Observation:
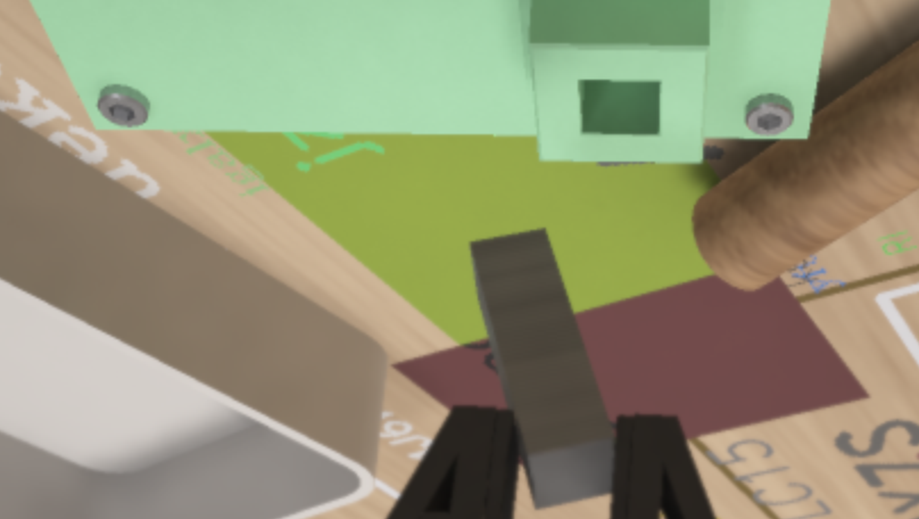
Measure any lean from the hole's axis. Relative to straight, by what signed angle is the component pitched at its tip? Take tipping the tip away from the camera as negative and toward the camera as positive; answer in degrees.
-15.0°

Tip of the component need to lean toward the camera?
Yes

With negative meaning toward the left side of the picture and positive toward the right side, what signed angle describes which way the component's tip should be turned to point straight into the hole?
+14.2°

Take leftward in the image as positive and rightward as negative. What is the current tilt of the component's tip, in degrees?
14.2°

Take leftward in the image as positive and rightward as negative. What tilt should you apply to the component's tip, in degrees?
-14.2°

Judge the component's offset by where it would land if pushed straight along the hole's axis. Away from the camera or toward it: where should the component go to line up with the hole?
Away from it

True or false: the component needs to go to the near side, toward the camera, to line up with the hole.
False

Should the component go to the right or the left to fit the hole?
It should go to the right.

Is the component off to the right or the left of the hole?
It's off to the left.

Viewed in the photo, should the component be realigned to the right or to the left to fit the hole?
Right
